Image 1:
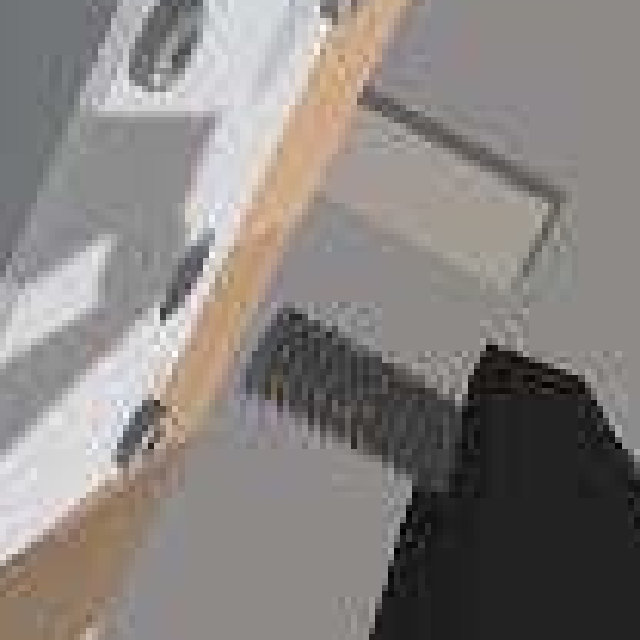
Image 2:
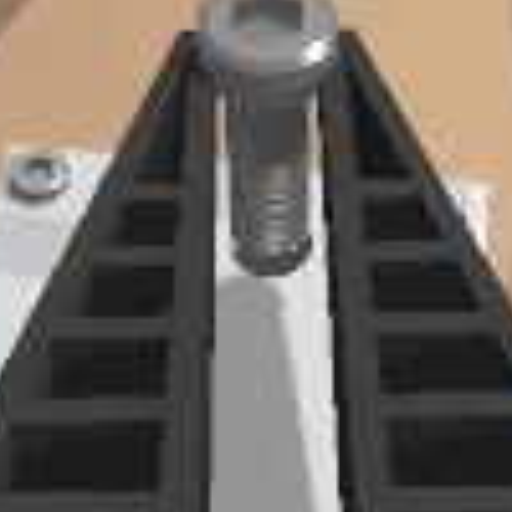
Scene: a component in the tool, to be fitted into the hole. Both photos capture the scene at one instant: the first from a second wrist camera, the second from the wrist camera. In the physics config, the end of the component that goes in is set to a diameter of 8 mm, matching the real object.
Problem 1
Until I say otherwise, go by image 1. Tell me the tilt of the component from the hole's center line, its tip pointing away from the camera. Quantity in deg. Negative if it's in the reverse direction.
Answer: 0

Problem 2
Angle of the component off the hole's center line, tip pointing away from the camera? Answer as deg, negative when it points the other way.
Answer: 0

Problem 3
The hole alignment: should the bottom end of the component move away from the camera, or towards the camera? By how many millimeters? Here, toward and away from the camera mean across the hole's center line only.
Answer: Away, 4.2 mm

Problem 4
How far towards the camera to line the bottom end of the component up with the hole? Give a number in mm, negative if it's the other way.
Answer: -4.2

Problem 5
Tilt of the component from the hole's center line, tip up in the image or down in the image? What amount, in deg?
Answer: 0°

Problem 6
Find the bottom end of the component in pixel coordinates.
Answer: [265, 347]

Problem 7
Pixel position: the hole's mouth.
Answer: [187, 274]

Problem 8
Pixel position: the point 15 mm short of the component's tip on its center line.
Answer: [437, 441]

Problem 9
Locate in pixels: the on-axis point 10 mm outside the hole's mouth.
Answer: [298, 335]

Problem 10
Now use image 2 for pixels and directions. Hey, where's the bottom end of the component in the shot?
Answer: [269, 226]

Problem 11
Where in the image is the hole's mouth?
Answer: [270, 243]

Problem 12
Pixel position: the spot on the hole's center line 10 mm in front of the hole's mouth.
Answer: [269, 181]

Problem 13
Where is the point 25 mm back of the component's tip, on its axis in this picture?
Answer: [267, 51]

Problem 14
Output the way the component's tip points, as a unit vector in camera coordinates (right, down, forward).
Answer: [0.01, 0.72, 0.69]

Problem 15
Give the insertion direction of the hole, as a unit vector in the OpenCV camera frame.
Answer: [0.01, 0.72, 0.69]

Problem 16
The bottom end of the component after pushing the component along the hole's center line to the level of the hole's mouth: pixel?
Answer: [270, 280]

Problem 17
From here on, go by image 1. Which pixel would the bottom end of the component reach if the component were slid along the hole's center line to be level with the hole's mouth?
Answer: [165, 292]
